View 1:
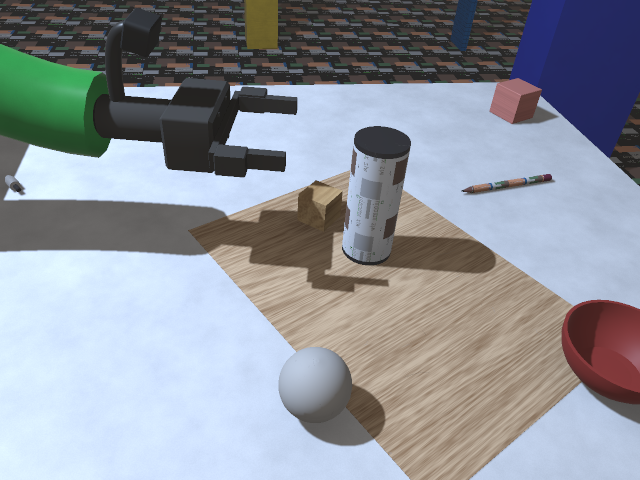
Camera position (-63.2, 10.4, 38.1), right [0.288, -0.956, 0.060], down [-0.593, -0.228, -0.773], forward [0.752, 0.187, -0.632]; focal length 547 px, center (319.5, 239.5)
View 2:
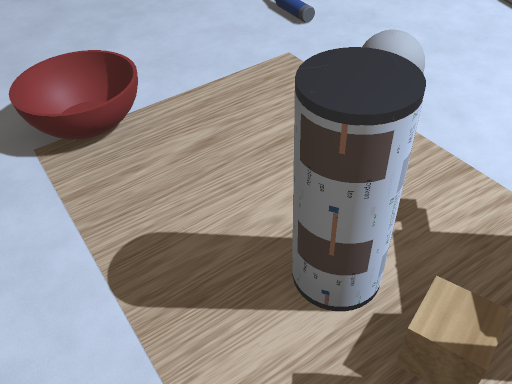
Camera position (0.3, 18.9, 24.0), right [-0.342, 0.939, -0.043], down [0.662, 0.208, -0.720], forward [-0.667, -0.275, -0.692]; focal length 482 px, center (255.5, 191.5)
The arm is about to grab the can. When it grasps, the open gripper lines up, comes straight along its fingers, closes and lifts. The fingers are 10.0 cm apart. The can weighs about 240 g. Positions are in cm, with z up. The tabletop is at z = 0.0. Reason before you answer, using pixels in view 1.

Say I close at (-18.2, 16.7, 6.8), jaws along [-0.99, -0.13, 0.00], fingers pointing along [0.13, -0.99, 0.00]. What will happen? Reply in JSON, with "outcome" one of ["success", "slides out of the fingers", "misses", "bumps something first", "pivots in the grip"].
Open fingertips: (365, 230) and (374, 174)
Their height above the table: 6.8 cm
Way in: clear.
The fingers overlap it by 2.3 cm from their tips.
Width at the pads: 5.1 cm
Once gripped, the pads press on it about 10° from head-on.
Weight: about 240 g
Center of mass: (373, 198)
The pads can hold that.
Answer: {"outcome": "success"}
